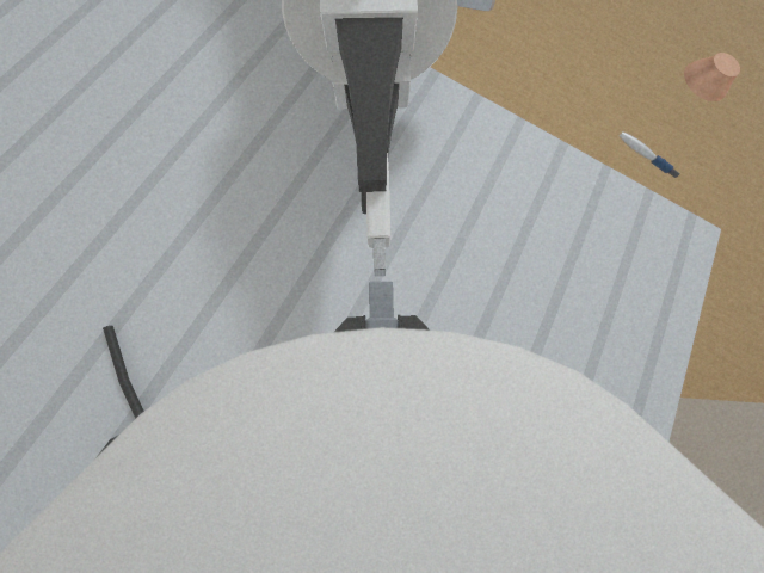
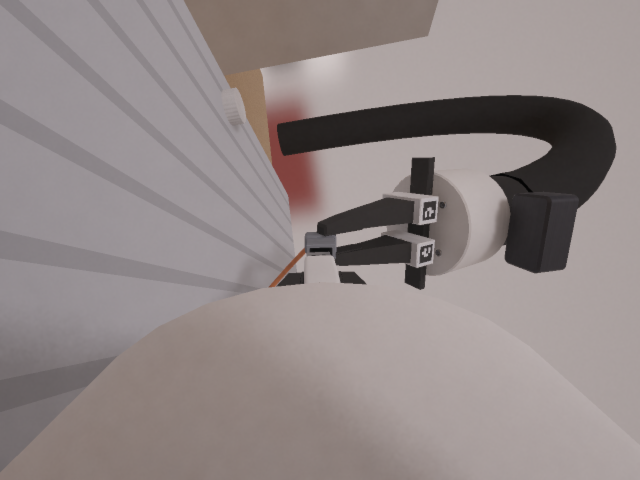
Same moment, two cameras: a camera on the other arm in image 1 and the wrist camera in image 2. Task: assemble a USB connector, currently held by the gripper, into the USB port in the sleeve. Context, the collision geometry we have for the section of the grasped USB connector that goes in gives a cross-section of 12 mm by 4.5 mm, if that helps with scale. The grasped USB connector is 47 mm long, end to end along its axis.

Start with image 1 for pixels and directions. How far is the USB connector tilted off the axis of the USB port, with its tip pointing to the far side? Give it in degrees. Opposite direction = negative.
2
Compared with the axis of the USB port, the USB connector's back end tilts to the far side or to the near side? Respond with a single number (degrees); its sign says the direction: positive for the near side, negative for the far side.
2
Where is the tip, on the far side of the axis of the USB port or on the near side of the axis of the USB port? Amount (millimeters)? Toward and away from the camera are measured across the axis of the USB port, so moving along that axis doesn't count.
far side, 1.5 mm
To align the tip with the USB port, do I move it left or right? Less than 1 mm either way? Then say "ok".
ok
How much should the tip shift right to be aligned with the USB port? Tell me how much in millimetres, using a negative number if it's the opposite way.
0.3
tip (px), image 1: (379, 273)
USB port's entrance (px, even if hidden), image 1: (380, 285)
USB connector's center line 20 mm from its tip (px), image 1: (378, 223)
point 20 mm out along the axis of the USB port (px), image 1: (379, 235)
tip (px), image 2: (318, 256)
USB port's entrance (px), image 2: (321, 252)
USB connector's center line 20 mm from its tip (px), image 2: (320, 270)
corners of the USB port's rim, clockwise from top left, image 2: (309, 248), (332, 247), (332, 256), (309, 257)
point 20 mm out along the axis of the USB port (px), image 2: (321, 265)
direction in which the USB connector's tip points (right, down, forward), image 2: [-0.04, -0.27, 0.96]
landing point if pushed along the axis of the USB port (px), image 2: (318, 252)
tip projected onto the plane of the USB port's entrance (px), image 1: (380, 286)
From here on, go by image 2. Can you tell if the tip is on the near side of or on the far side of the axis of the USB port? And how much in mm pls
far side, 0.3 mm
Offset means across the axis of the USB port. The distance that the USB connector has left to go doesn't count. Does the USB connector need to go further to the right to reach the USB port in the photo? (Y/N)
Y
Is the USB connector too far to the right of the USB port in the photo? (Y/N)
N
